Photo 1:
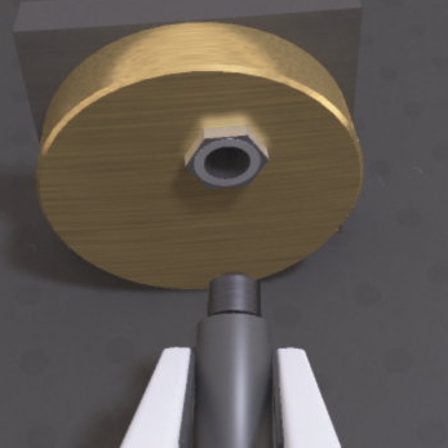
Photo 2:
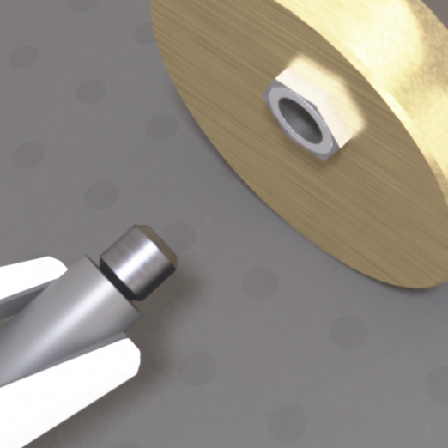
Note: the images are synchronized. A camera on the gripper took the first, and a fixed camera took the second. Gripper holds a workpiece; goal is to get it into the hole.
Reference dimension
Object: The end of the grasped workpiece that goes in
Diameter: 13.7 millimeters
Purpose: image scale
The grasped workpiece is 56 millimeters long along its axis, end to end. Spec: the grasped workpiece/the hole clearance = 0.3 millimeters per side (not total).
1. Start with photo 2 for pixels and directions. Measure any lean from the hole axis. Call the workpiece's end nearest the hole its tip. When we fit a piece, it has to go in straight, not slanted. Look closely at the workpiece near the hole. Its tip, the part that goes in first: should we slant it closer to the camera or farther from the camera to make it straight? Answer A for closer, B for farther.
B
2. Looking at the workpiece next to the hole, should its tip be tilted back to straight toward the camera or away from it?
Its tip should be tilted back away from the camera.
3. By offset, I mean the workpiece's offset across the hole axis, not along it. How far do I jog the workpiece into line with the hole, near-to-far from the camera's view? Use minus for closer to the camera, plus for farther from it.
-2 mm
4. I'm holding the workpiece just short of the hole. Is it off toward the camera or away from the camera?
It's off away from the camera.
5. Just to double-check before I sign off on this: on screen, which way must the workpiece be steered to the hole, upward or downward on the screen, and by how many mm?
Downward, 1 mm
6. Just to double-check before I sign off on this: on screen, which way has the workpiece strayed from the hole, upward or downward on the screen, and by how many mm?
Upward, 1 mm
